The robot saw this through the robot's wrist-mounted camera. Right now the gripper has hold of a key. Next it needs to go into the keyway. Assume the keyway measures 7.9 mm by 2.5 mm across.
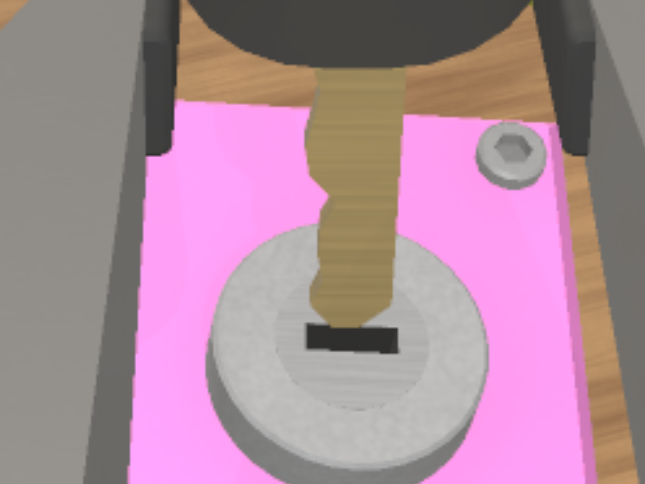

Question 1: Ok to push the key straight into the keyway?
No. Swing the key's back end 8° right and 3° toward the camera, pivoting on its leading end. Move the key 1.0 mm right and 3.4 mm away from the camera. Then slide it straight in.
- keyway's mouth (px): (351, 338)
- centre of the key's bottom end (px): (345, 317)
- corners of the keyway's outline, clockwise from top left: (305, 323), (397, 328), (398, 354), (305, 349)
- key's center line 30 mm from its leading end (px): (355, 73)
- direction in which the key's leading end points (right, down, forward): [0.00, 0.71, 0.70]
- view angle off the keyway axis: 31°
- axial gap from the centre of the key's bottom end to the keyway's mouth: 8.5 mm
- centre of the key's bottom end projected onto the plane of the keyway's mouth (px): (330, 369)
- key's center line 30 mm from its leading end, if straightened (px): (405, 104)
